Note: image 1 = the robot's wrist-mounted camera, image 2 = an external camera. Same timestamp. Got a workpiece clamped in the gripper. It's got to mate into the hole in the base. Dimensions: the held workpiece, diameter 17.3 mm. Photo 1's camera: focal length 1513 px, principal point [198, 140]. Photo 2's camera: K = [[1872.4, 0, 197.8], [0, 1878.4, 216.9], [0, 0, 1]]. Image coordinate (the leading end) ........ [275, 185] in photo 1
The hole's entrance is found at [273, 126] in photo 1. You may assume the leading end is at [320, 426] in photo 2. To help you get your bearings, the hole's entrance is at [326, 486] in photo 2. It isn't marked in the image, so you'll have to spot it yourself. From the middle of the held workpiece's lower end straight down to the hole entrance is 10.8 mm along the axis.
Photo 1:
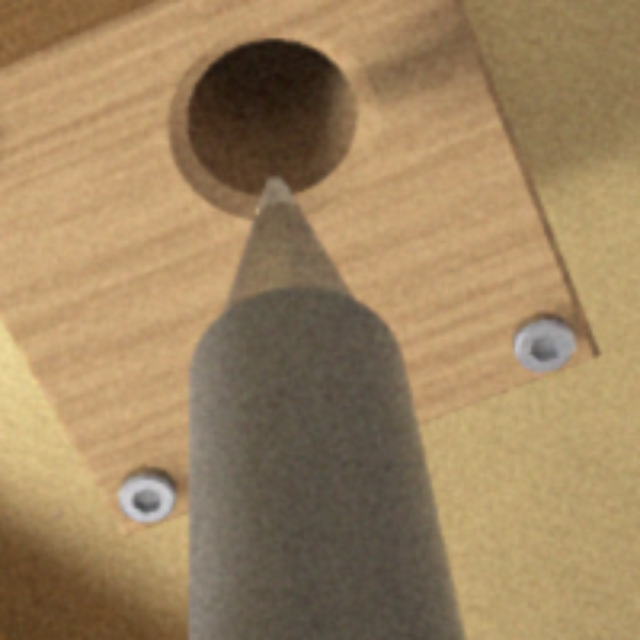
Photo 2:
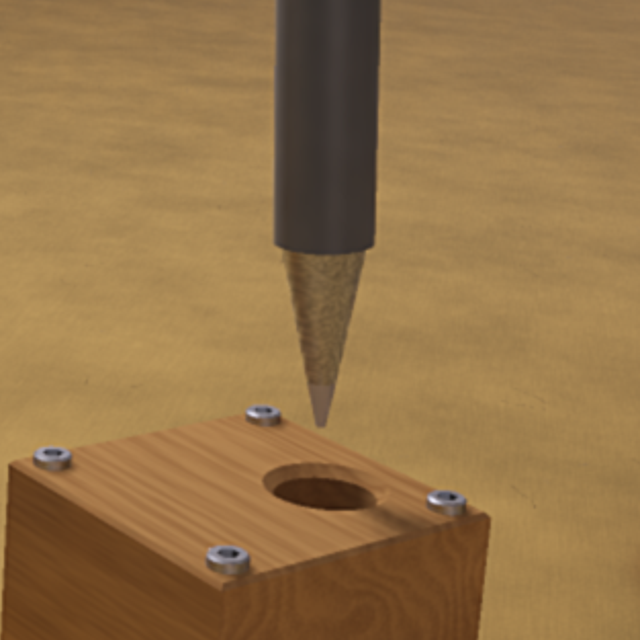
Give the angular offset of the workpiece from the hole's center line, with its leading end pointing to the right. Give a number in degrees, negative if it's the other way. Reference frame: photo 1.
1
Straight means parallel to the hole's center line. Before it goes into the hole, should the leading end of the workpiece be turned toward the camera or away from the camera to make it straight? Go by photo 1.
away
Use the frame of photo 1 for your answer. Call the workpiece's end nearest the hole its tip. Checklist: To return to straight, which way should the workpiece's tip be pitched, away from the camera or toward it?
The tip should be pitched 4° away from the camera.
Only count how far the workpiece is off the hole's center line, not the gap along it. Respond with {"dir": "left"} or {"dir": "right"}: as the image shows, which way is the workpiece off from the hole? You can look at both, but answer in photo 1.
{"dir": "left"}
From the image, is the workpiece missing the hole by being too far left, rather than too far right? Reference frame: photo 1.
Yes
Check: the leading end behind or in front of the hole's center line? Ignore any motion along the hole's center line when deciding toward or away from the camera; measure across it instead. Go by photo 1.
behind
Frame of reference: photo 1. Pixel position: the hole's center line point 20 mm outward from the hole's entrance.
[288, 208]
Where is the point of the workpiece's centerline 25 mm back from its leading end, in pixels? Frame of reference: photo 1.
[290, 326]
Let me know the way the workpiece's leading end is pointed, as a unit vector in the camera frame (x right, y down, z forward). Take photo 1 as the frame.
[-0.01, -0.45, 0.89]
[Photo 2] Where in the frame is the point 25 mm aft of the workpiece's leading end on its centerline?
[323, 285]
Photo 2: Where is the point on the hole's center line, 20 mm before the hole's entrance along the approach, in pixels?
[335, 376]
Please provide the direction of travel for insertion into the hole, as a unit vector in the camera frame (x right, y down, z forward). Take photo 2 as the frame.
[-0.07, 0.97, 0.23]
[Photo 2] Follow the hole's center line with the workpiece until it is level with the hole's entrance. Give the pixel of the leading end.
[315, 485]
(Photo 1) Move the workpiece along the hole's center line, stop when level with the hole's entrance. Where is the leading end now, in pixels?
[268, 142]
